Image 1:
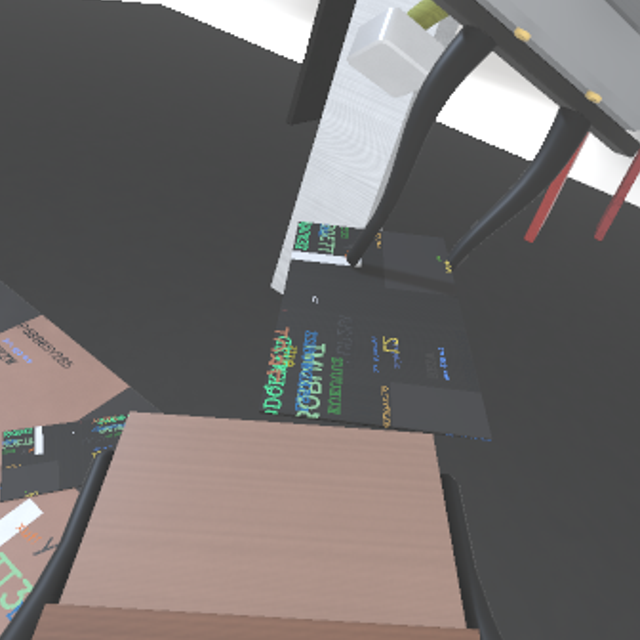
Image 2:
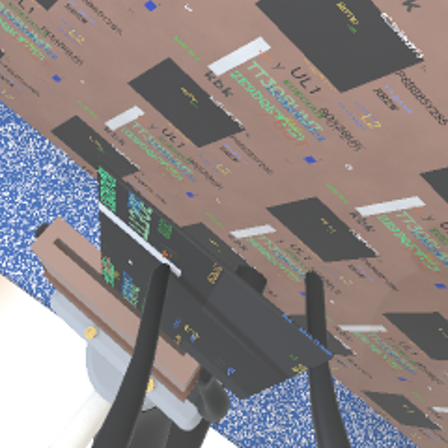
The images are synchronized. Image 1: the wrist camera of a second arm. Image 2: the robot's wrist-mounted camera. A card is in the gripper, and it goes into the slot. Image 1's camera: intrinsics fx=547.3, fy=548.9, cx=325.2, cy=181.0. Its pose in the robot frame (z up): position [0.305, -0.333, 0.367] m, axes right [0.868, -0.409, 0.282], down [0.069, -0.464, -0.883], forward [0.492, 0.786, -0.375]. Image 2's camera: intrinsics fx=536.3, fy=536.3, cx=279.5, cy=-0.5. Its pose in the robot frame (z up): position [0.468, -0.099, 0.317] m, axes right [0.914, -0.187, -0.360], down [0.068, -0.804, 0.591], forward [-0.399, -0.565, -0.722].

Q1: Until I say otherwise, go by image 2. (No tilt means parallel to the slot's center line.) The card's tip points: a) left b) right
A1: a
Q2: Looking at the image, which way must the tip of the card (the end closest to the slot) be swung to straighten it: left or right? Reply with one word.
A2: right
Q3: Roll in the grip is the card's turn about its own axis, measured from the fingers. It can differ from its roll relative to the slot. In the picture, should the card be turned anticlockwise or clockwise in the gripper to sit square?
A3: anticlockwise
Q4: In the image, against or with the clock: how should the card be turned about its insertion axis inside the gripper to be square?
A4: against the clock
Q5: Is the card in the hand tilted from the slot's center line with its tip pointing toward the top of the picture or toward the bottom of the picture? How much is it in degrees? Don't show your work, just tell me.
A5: 1° down
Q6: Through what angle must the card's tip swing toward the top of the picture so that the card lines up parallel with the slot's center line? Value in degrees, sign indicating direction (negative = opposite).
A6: 1
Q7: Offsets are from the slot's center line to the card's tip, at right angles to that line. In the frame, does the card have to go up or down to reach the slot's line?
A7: It has to go up in the frame.
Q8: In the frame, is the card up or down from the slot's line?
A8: It's down from the line in the frame.
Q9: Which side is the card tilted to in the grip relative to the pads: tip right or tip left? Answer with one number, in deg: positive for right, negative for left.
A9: -9
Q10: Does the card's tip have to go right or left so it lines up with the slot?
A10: Left
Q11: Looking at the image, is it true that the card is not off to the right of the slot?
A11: No
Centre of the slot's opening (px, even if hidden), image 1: (281, 440)
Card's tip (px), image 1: (374, 426)
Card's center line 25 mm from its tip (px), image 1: (373, 348)
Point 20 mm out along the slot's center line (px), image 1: (287, 367)
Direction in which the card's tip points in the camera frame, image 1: [-0.06, 0.44, -0.89]
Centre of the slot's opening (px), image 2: (117, 294)
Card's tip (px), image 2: (170, 335)
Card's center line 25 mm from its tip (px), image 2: (177, 319)
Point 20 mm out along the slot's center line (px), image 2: (112, 279)
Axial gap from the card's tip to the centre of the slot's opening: 5 mm
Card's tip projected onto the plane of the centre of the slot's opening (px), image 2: (170, 338)
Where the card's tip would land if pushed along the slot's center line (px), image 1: (376, 448)
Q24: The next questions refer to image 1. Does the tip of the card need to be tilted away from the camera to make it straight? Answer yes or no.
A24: yes
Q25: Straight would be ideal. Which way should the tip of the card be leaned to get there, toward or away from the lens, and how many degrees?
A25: Away from the lens, 4°
